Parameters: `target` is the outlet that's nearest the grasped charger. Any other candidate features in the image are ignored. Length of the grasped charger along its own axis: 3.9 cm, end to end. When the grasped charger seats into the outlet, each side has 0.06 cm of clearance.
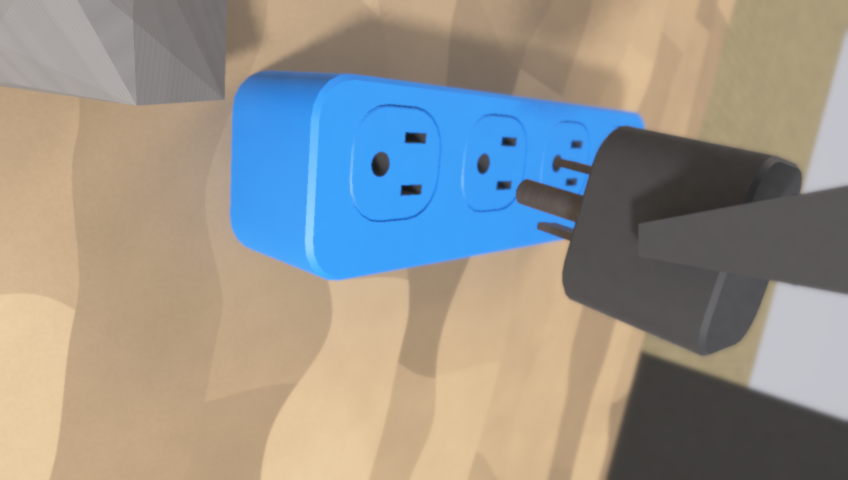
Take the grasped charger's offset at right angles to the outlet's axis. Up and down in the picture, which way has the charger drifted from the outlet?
Down
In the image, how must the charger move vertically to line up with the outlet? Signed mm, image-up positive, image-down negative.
+0.7 mm
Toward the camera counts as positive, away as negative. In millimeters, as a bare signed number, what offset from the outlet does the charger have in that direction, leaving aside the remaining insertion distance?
3.2
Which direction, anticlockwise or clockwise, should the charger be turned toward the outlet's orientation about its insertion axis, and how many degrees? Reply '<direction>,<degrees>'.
anticlockwise,5
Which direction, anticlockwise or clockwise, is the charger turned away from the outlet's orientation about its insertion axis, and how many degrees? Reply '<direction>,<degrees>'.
clockwise,5
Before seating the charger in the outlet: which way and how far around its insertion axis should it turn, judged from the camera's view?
counterclockwise 5°
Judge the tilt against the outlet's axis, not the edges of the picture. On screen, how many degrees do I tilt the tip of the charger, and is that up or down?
6°, down
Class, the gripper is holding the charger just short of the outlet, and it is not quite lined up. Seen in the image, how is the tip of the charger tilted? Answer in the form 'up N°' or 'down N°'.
up 6°
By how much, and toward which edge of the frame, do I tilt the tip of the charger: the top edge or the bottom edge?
6° toward the bottom edge
